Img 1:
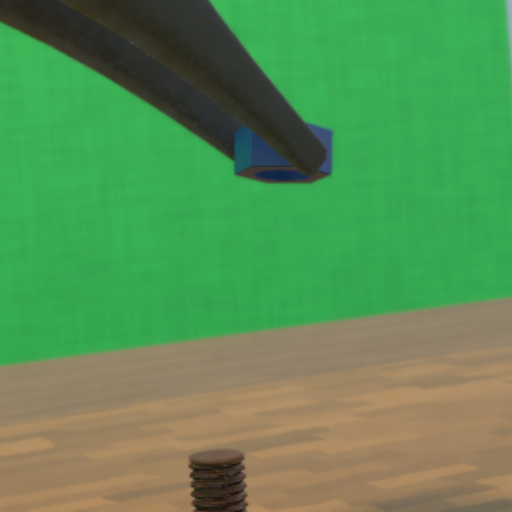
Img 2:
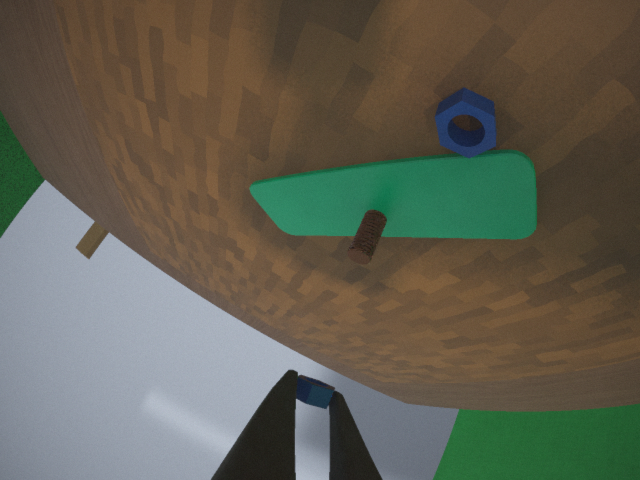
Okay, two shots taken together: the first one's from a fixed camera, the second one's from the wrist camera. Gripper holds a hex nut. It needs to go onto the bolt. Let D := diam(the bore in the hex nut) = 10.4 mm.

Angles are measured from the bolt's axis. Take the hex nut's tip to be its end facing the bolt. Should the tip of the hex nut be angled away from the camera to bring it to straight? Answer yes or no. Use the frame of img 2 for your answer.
yes
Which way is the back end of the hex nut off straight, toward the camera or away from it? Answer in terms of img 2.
Away from the camera, by 13°.
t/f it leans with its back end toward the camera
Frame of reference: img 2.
false
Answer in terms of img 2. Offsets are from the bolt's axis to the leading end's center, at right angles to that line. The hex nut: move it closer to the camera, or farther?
Closer
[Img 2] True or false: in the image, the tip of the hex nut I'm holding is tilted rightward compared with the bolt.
False
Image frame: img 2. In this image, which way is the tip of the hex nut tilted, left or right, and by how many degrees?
Left, 4 degrees
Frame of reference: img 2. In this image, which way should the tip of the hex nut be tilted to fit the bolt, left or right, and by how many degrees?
Right, 4 degrees
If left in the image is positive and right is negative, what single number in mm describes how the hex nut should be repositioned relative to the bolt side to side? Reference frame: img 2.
+5.4 mm
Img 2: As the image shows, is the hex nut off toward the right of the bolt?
Yes
